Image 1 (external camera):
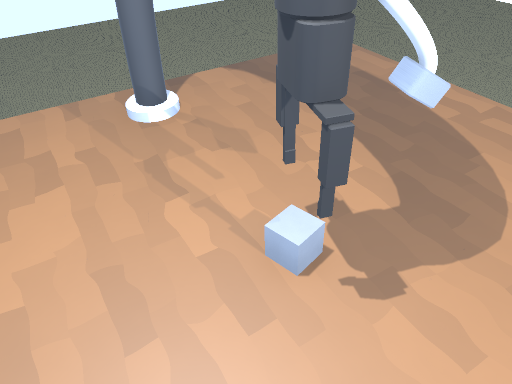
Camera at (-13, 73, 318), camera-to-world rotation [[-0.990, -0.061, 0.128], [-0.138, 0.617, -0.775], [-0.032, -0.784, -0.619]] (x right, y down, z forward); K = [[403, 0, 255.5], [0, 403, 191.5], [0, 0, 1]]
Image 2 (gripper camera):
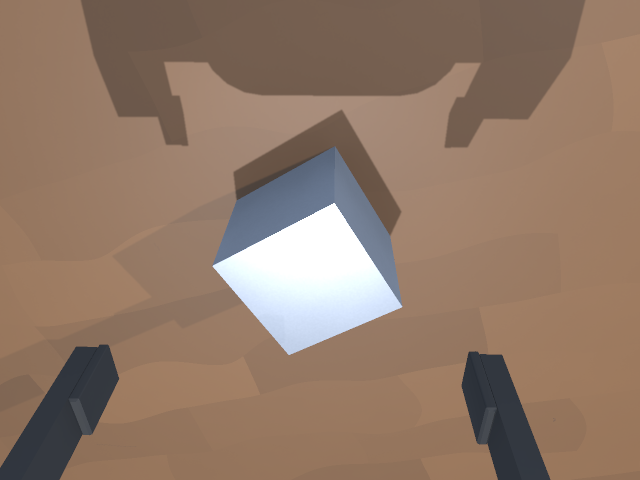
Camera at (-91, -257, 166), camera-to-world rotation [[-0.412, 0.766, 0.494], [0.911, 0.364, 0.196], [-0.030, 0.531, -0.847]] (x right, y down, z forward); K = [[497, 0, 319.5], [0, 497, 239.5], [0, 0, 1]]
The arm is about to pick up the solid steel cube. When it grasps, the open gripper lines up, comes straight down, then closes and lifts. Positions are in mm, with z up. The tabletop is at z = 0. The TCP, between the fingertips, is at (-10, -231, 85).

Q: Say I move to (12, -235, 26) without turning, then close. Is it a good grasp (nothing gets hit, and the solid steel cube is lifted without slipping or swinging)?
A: No
